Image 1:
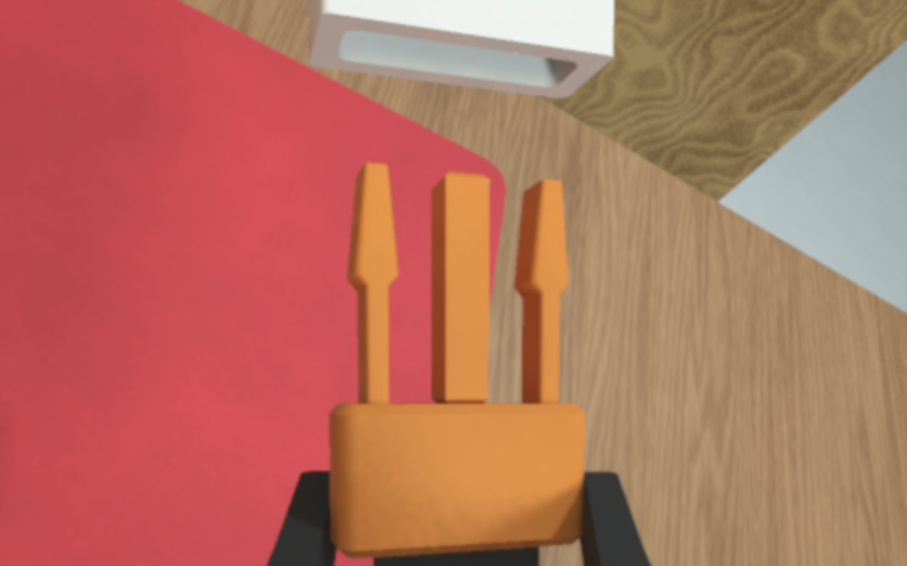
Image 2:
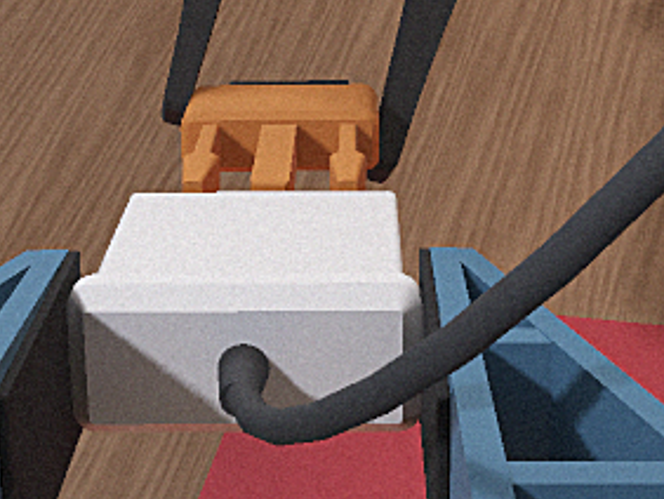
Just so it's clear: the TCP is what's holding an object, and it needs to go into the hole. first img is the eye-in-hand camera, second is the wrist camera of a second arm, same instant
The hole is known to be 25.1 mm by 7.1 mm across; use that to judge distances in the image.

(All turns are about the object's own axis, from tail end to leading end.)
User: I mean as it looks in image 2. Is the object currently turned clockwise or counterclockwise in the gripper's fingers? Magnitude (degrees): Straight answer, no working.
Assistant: 17° counterclockwise
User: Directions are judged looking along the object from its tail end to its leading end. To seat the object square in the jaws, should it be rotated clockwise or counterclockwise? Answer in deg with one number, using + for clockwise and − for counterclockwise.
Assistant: -17
